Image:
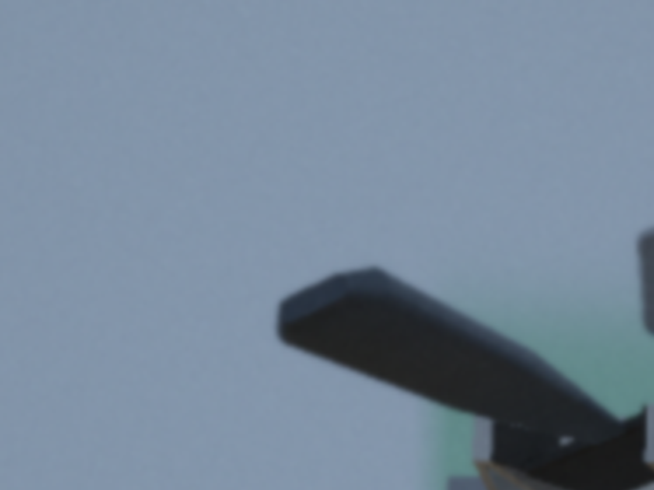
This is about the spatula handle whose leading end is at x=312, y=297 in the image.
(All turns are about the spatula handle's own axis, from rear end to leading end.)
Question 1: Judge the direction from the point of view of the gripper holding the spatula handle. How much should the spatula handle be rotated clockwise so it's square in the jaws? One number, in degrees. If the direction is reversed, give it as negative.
-22
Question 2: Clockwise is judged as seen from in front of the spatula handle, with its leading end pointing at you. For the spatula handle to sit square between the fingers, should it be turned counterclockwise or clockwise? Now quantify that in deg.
22° clockwise
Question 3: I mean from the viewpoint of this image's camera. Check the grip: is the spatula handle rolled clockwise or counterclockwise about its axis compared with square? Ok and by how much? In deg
22° counterclockwise
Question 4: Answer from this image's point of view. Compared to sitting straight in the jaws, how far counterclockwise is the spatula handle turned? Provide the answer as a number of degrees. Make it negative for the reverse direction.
22
